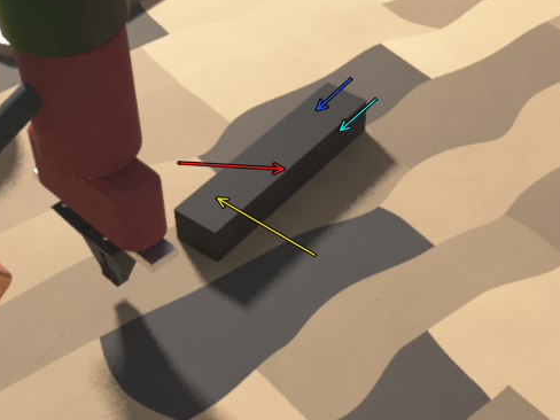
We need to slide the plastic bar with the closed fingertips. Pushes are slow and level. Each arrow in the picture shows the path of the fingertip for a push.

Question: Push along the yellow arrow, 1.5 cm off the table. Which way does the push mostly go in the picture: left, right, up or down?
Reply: left

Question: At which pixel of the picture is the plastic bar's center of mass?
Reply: (275, 167)

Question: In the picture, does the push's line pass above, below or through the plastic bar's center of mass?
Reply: Below it

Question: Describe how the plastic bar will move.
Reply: It slides, and turns clockwise by about 25° (seen from above).
